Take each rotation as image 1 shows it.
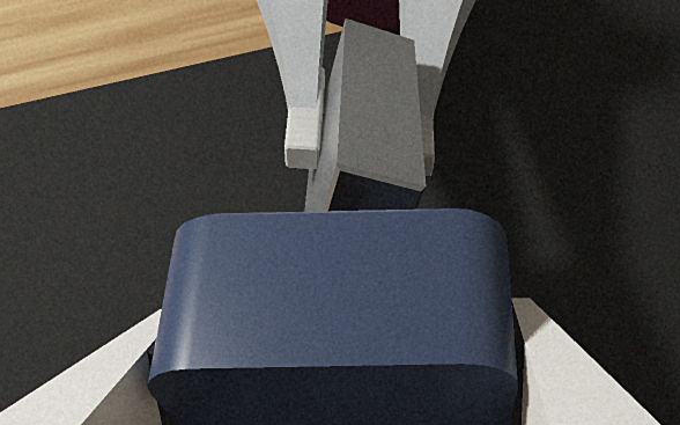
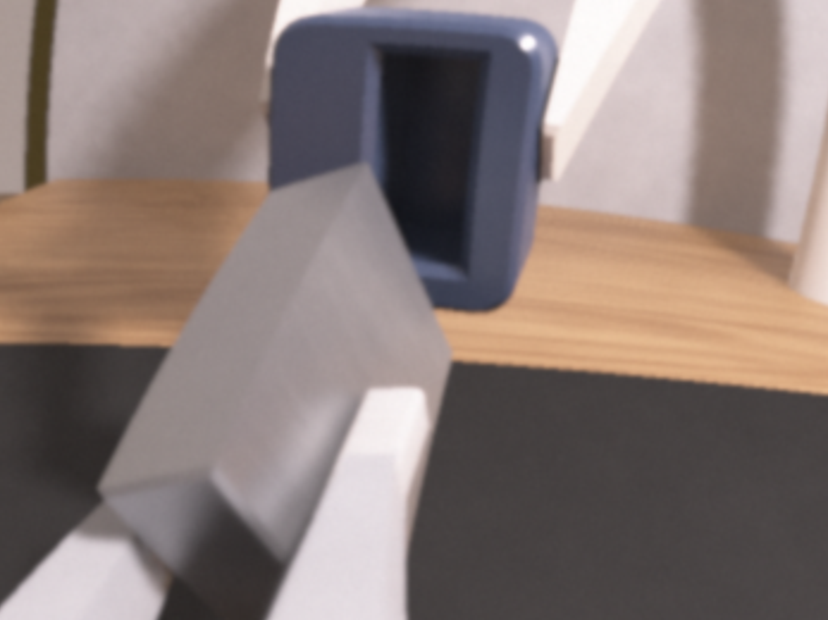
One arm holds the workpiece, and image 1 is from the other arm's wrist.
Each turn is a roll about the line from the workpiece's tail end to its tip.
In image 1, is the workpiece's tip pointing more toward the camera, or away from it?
toward
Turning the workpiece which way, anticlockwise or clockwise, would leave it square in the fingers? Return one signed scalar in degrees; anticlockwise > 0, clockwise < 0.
13
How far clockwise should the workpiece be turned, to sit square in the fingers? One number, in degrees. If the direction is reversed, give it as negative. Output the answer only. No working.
-13
